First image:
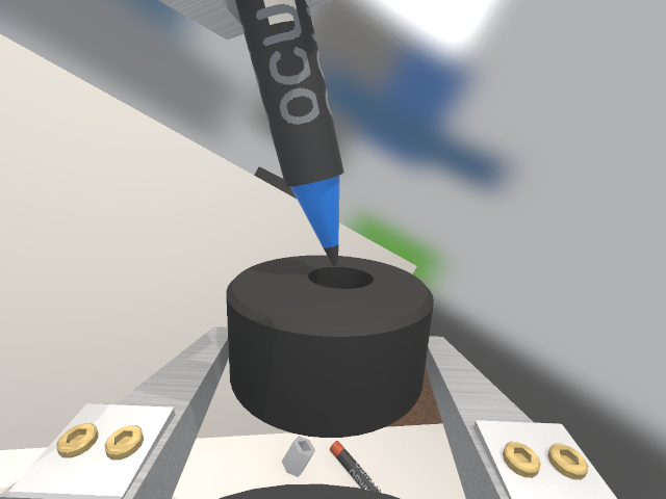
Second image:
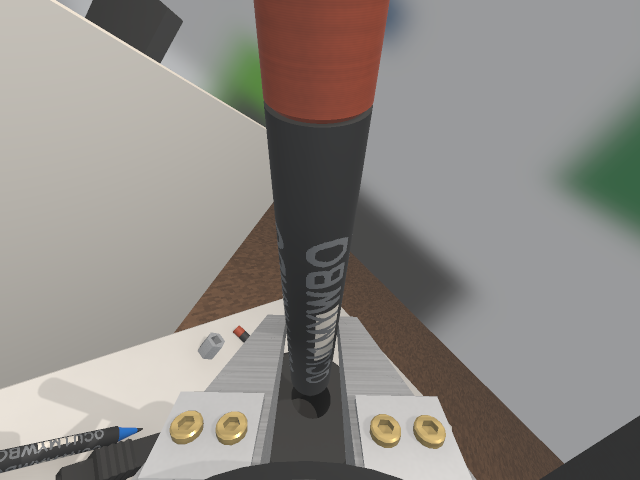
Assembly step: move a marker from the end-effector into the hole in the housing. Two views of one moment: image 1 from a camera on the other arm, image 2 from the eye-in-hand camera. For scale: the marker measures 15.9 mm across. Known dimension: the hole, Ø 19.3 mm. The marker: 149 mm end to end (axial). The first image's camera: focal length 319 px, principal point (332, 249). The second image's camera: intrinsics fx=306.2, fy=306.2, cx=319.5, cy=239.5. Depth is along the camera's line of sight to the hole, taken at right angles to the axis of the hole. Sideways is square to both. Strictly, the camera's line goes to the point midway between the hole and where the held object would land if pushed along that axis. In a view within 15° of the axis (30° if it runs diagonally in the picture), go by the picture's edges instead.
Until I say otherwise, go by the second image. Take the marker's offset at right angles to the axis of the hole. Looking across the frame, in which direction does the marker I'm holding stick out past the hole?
To the left.

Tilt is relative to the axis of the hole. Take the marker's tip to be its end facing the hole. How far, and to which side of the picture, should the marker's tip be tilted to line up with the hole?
8° to the left

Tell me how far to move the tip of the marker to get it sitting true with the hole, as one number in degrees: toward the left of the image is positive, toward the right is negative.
8°

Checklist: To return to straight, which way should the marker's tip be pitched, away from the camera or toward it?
The tip should be pitched 14° toward the camera.

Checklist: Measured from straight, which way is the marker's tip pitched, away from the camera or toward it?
The tip is pitched 14° away from the camera.

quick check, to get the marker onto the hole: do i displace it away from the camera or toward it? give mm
away from the camera, 1 mm

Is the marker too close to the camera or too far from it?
Too close
